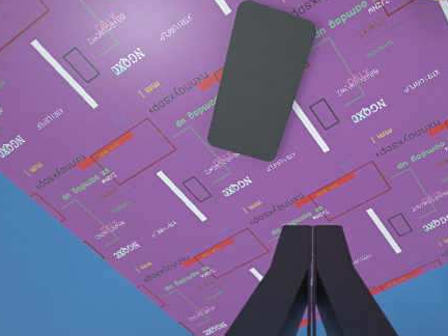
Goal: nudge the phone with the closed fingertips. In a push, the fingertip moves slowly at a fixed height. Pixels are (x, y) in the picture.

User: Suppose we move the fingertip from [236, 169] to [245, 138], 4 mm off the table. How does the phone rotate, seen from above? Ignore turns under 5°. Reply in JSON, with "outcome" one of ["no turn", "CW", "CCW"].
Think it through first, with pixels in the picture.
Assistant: In the picture, it goes mostly up.
The center of mass is at [259, 87].
The push's line passes through the center of mass.
Pushing up, through the center of mass, slides it with almost no turn.
Answer: {"outcome": "no turn"}
